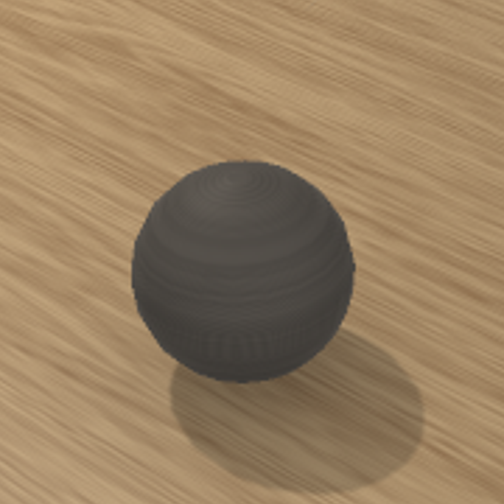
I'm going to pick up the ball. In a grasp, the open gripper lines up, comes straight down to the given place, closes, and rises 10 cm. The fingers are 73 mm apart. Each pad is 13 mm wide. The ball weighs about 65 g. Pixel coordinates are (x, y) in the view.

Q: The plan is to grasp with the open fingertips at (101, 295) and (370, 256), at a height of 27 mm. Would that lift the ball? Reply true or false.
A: true
